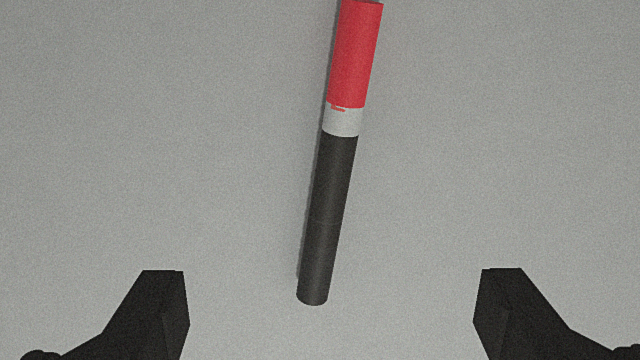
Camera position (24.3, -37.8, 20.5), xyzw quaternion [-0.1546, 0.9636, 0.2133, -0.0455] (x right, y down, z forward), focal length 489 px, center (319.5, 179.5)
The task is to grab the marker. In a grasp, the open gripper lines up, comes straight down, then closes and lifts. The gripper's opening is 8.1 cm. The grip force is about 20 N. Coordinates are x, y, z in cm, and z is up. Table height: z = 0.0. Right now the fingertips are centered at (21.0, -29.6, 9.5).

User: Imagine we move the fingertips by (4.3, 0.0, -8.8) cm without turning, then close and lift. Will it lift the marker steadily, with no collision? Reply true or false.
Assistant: false
